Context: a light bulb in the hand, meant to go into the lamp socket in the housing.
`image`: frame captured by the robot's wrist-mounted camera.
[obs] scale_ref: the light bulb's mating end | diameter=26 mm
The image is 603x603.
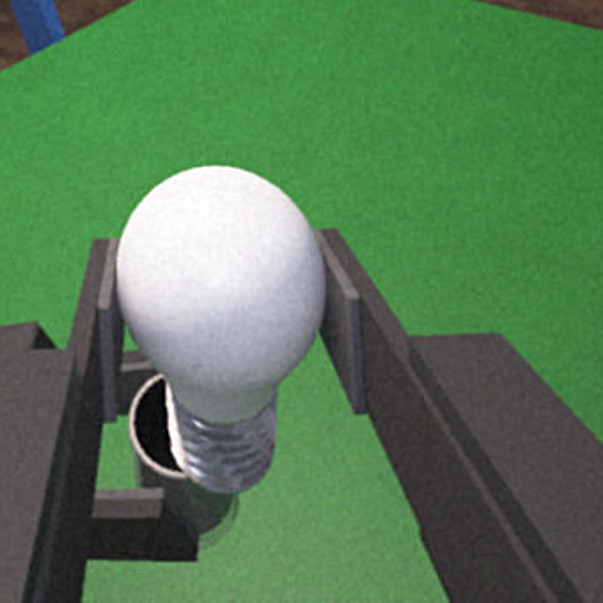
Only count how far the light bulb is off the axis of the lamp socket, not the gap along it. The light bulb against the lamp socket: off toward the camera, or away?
toward the camera
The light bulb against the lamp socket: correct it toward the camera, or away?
away
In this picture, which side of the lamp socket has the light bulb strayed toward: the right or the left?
It has strayed toward the right.
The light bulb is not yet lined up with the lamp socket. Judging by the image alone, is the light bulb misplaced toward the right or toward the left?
Toward the right
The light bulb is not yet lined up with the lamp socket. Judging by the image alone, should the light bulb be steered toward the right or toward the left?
Toward the left
